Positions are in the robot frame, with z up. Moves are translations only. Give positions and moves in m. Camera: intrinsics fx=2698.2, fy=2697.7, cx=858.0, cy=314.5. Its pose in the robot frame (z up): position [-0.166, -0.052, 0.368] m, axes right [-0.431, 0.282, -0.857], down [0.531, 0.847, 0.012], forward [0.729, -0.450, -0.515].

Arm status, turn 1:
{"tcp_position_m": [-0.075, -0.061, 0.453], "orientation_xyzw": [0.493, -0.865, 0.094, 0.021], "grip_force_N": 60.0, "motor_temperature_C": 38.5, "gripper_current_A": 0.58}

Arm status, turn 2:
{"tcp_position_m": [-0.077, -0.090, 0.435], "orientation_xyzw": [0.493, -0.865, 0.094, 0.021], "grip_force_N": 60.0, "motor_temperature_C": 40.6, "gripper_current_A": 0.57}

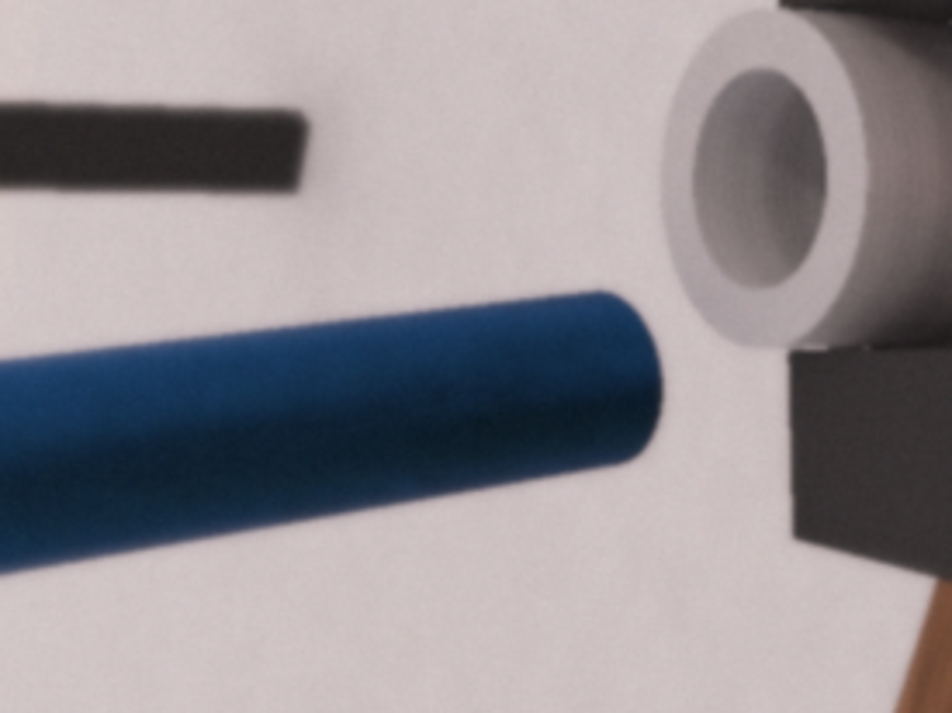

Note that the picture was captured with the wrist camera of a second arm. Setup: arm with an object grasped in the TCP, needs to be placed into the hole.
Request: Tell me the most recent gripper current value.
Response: 0.57 A

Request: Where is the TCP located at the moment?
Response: [-0.077, -0.090, 0.435]

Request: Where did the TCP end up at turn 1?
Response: [-0.075, -0.061, 0.453]

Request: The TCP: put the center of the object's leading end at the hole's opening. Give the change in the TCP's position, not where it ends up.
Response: [-0.014, -0.003, -0.004]
